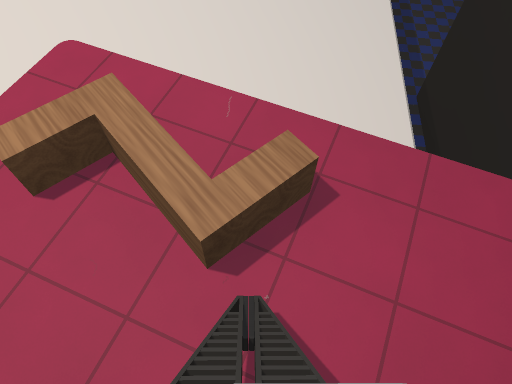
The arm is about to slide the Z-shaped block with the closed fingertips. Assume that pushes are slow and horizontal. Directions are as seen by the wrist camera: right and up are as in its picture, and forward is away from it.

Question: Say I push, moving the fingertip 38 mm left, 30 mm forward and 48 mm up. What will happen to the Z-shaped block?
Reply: It slides along with almost no turn.
